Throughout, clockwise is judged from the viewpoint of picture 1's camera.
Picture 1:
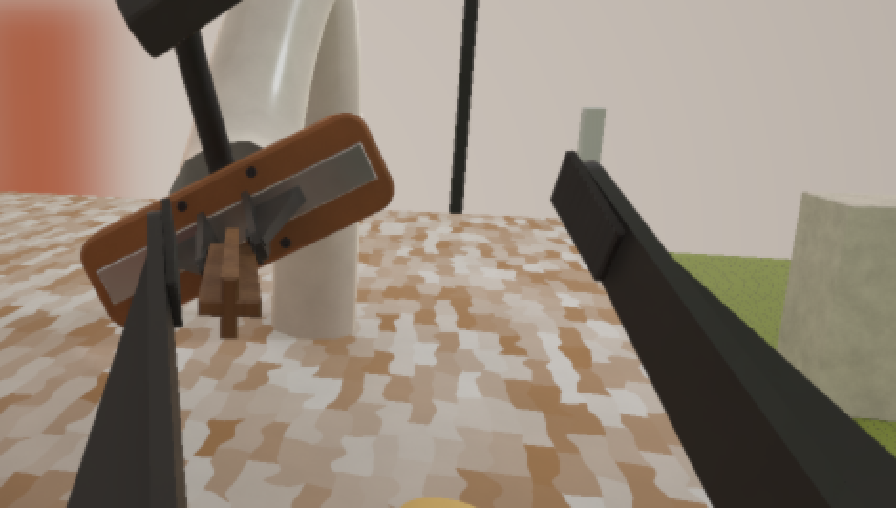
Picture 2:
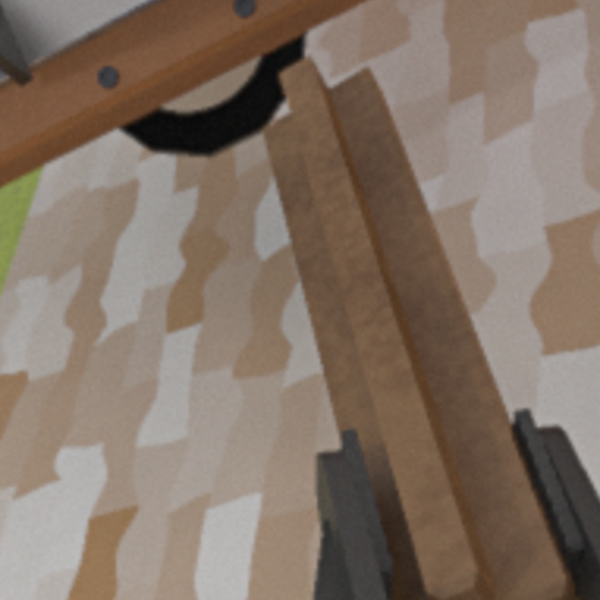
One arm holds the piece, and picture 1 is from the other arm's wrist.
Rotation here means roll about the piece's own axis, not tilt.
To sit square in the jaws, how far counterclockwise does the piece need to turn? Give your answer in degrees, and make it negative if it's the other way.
27.0
